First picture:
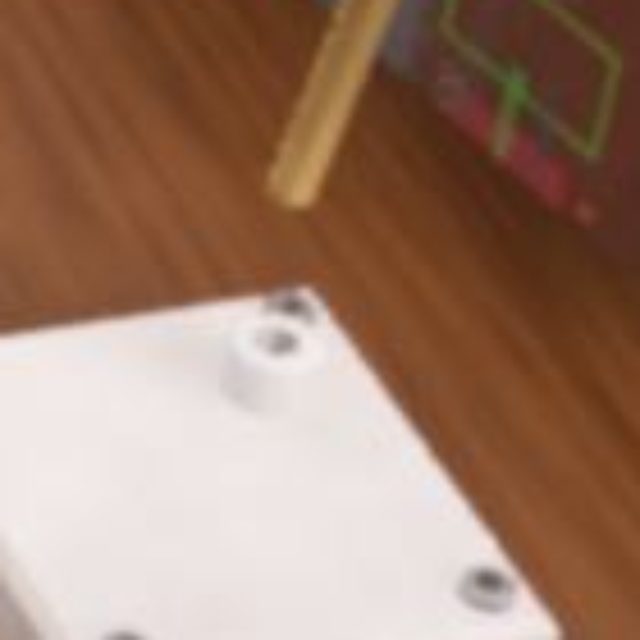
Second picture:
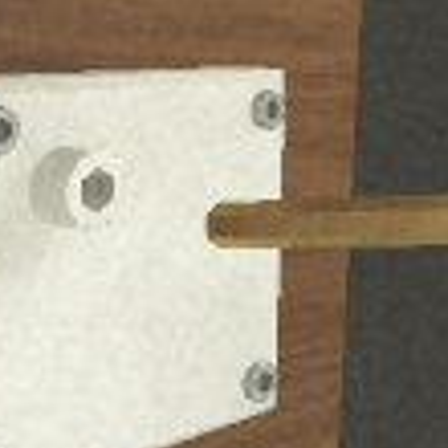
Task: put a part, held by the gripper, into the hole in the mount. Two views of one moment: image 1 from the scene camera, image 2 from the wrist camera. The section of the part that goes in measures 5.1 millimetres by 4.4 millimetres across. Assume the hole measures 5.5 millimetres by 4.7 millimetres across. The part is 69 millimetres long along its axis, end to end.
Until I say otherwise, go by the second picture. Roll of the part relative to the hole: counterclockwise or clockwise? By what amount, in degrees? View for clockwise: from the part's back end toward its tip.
Can't tell exactly from this view: somewhere between 13° clockwise and 16° counterclockwise. A closer look or another angle would help.
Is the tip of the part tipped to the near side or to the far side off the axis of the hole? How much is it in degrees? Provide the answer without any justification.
5° to the near side
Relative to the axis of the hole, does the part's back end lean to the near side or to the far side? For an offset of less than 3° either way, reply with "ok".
far side
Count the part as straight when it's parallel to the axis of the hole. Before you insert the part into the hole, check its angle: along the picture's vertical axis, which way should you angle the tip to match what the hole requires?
Up
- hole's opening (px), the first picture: (275, 340)
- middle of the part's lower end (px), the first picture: (288, 192)
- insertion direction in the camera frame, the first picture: [-0.07, 0.75, 0.66]
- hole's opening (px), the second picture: (97, 190)
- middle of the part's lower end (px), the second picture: (216, 225)
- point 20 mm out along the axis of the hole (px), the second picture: (224, 206)
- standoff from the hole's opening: 18.8 mm
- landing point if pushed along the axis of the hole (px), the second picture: (98, 208)
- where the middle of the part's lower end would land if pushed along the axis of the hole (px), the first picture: (256, 345)
